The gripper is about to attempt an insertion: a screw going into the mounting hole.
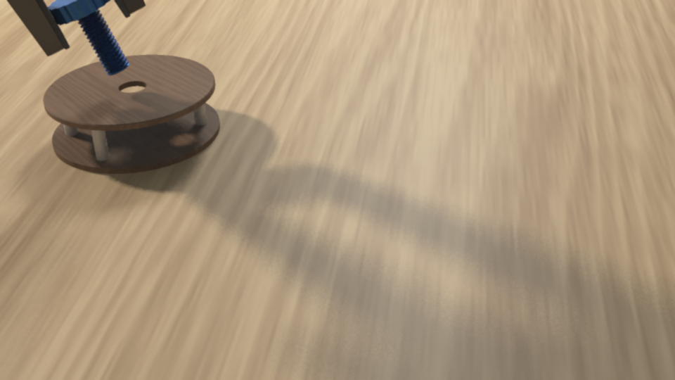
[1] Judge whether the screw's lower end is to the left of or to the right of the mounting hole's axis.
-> Left
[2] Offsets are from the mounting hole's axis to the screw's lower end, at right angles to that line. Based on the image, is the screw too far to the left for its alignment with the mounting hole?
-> Yes
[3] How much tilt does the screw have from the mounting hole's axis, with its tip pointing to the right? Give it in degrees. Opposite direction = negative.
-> 19.2
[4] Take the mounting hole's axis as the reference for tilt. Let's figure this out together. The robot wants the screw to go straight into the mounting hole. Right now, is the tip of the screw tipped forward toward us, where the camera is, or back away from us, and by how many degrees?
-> Forward toward us, 6.4 degrees.
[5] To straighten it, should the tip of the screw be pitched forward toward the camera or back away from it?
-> The tip should be pitched back away from the camera.
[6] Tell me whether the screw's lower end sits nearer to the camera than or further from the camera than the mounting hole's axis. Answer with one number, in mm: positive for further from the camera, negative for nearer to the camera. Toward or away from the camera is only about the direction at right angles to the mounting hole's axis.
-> -2.8
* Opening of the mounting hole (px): (132, 86)
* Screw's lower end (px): (118, 69)
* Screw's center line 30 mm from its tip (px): (79, 0)
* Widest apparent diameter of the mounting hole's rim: 28 px
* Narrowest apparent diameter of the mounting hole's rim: 11 px
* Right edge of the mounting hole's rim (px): (146, 84)
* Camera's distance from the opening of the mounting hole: 38.3 cm
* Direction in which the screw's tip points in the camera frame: [0.38, 0.80, 0.46]
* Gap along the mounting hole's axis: 9.2 mm
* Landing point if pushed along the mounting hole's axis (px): (122, 90)
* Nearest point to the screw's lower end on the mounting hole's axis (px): (129, 65)
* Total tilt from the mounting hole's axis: 20.2°
